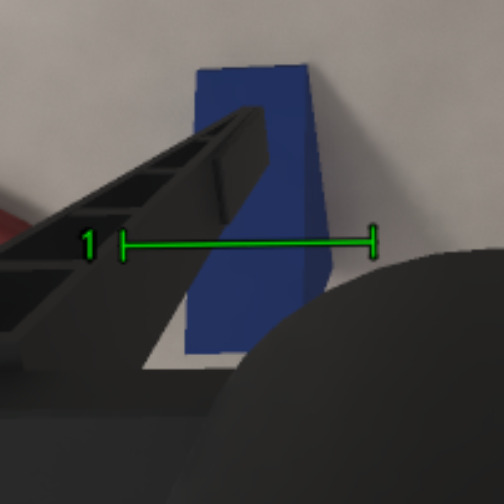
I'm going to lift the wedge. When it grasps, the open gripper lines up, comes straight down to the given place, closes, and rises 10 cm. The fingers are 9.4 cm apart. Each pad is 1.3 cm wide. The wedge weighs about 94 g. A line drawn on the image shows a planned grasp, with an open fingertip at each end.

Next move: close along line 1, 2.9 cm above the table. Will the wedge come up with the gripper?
Yes
